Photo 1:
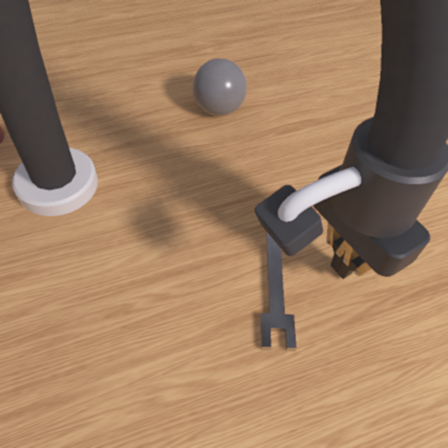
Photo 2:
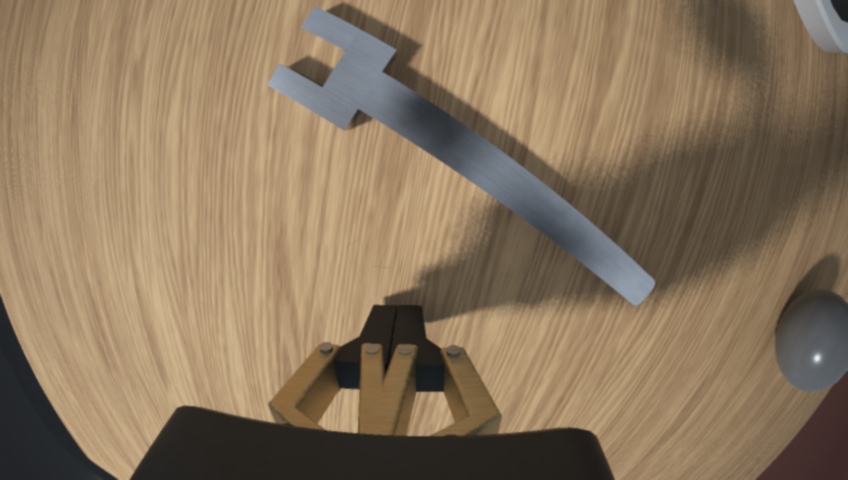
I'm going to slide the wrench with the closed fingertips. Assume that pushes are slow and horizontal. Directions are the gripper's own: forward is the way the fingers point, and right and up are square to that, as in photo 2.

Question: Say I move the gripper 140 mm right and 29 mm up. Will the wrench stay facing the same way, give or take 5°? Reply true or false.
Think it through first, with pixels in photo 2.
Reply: The push goes from (397, 318) to (701, 250).
In photo 2, it goes mostly right.
The center of mass is at (483, 163).
The push's line passes below the center of mass.
Pushing right, below the center of mass, turns it counterclockwise.
Answer: false

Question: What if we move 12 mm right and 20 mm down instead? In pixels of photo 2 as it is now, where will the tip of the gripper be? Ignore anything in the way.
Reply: (428, 356)
